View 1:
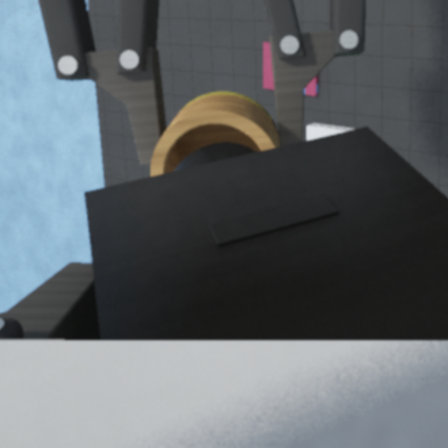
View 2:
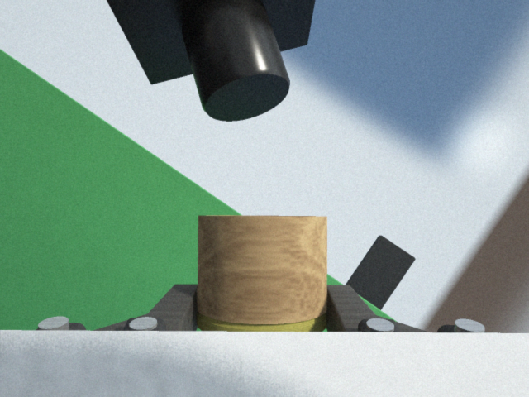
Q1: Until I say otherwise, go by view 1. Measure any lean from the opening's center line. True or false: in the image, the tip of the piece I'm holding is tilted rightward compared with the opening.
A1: False

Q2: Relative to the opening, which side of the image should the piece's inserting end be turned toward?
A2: Right

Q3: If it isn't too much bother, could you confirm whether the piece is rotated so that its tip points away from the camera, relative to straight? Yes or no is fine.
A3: No

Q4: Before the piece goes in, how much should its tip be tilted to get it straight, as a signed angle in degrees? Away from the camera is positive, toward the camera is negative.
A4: +4°

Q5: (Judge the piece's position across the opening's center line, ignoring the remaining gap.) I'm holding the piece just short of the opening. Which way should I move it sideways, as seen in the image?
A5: Left.

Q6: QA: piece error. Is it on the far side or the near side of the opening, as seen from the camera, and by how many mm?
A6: Near side, 5.6 mm

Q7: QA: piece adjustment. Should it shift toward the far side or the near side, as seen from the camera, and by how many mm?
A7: Far side, 5.6 mm
